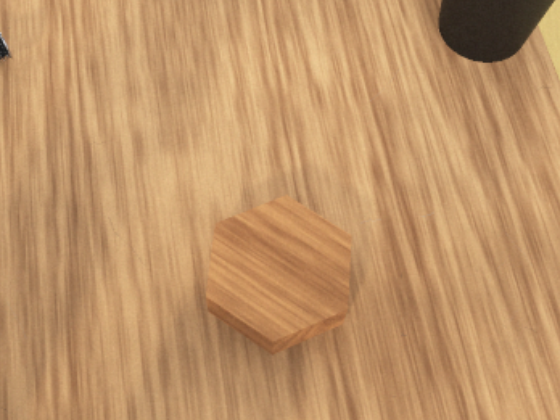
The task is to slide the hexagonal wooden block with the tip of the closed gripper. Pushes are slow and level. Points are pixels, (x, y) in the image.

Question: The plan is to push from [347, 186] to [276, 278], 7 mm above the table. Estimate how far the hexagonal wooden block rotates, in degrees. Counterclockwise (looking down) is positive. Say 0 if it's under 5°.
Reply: 0

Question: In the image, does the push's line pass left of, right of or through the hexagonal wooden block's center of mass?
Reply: Through it

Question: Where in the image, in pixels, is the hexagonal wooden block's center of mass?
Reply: [279, 273]
